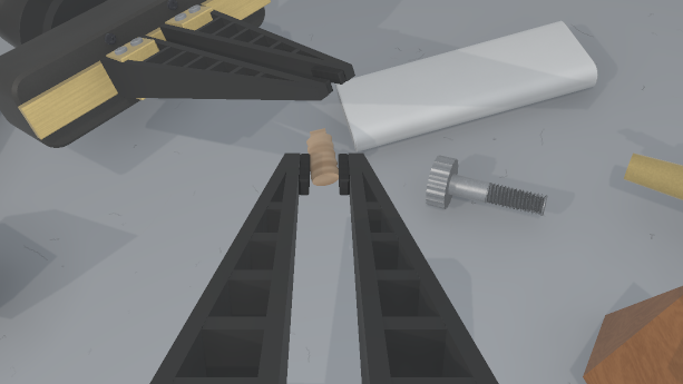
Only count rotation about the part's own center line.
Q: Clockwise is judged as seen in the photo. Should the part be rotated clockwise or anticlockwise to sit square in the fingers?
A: Clockwise
